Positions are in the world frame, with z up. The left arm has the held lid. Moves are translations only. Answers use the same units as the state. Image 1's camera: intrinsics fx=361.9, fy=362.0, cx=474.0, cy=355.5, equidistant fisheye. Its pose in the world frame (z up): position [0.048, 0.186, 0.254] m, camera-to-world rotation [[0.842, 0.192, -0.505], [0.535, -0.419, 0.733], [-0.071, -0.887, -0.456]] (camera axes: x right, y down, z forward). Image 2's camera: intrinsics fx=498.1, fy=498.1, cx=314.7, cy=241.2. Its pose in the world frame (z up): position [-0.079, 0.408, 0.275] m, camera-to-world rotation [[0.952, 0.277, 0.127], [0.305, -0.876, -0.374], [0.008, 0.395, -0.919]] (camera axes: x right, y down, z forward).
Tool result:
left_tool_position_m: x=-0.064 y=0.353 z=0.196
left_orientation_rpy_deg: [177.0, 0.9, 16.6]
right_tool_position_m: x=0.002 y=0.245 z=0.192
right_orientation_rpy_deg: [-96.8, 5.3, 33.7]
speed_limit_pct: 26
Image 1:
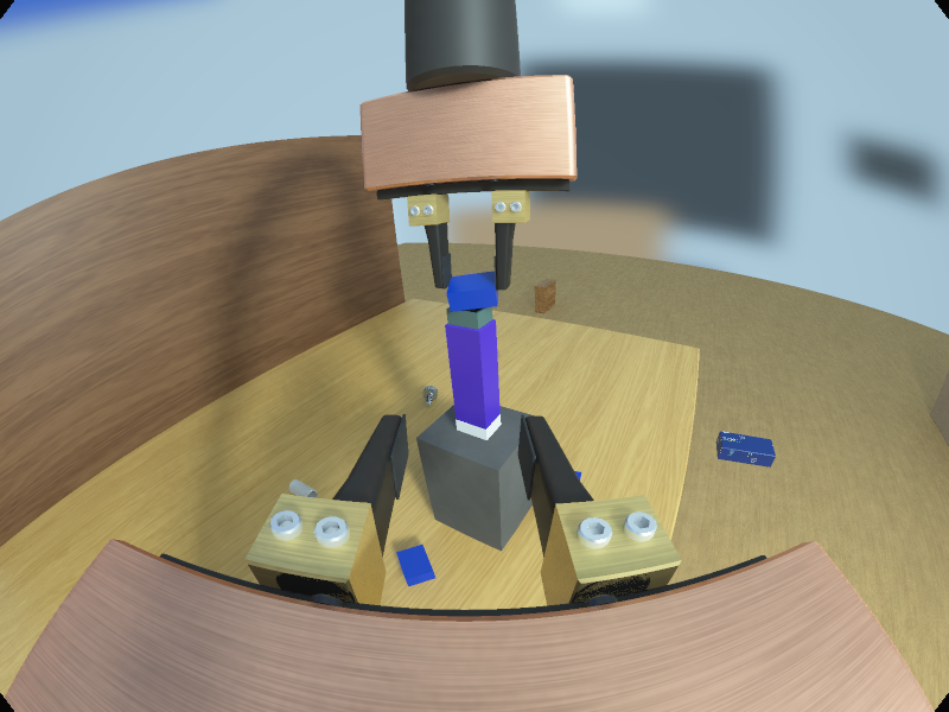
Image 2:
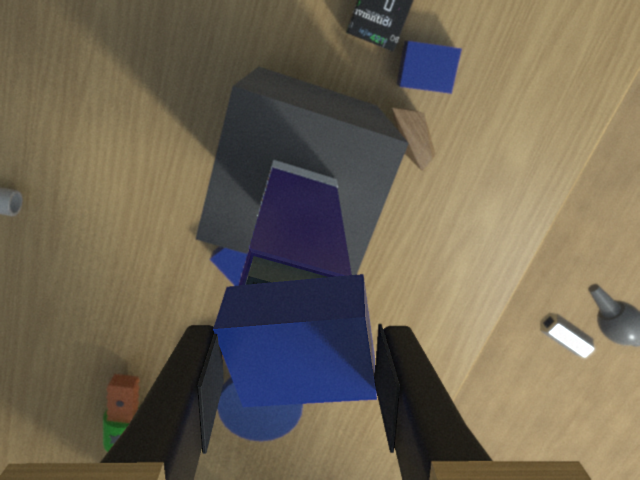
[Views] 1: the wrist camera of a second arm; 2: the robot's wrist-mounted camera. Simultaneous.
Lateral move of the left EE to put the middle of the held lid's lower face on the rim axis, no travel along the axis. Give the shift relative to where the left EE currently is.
x=-0.003 y=-0.003 z=0.000
